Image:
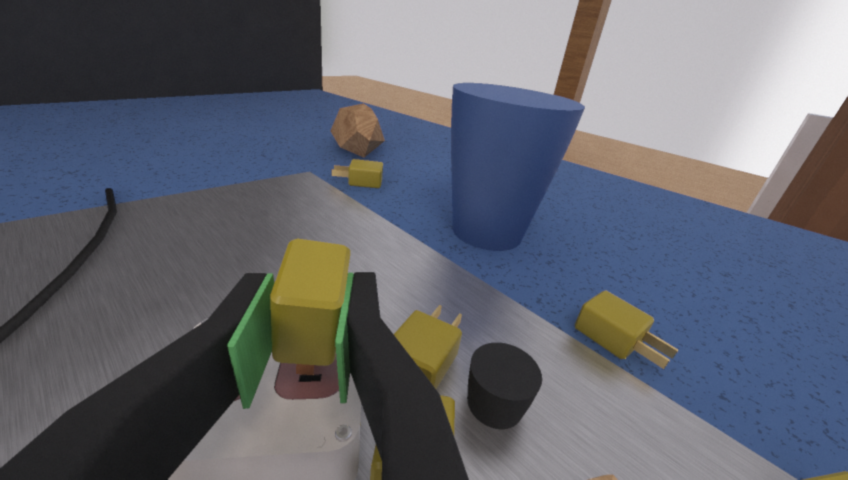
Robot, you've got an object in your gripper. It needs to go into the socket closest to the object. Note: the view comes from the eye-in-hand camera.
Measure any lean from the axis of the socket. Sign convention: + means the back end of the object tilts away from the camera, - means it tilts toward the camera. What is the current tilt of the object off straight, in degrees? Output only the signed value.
-10.4

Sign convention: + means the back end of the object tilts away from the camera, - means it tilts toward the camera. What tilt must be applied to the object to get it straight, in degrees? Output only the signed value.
+10.4

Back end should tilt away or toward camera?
away

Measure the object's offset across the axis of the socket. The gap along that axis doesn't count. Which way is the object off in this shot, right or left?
It's off to the left.

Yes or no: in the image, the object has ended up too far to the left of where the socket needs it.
Yes

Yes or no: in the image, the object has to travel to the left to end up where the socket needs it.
No

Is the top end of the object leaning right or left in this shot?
Right.

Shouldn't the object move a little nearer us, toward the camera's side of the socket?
Yes

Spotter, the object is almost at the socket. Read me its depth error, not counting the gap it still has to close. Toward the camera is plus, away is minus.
-0.9 mm
